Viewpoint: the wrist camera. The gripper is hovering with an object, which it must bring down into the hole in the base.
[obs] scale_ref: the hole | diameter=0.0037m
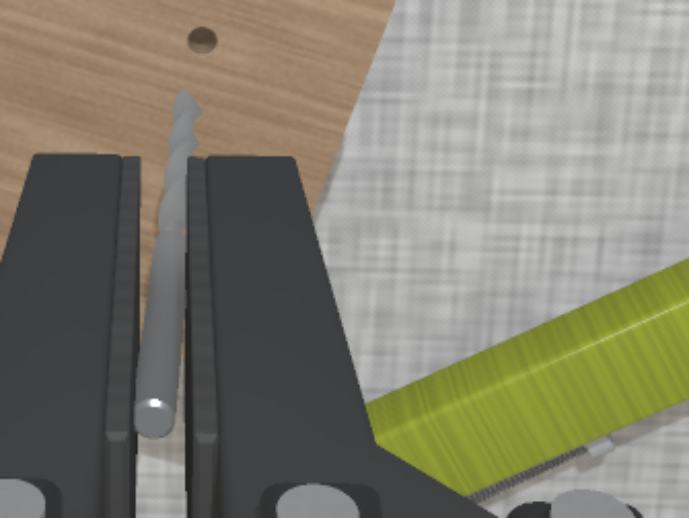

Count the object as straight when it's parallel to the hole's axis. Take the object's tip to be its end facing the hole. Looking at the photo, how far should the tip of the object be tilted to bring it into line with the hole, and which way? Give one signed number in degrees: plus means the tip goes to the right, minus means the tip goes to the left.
-3°

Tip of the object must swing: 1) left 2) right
1

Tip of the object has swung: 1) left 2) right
2

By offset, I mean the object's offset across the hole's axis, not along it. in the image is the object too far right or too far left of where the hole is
too far left

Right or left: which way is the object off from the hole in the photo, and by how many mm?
Left, 1.9 mm

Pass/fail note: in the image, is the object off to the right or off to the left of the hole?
Off to the left

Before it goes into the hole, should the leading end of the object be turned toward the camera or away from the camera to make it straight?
toward
